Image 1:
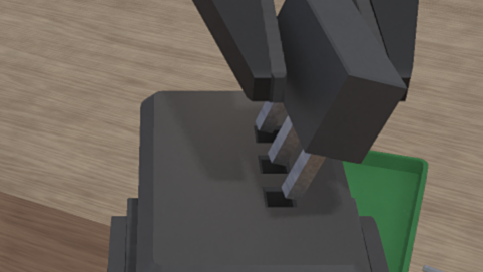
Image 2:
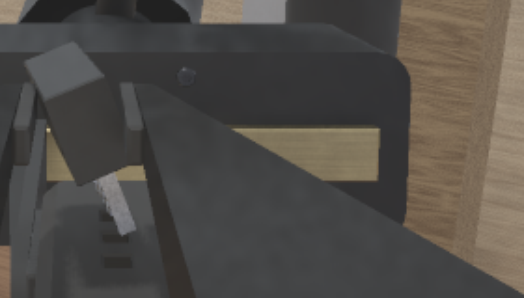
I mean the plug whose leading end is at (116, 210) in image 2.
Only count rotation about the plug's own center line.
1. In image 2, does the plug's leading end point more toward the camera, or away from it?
Away
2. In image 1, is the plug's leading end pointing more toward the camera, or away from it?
Away
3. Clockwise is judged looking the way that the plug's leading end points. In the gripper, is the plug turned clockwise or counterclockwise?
Counterclockwise
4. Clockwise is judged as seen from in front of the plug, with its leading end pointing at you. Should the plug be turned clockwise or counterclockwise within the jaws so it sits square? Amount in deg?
10° counterclockwise
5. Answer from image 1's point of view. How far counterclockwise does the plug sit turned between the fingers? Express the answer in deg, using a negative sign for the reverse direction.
10
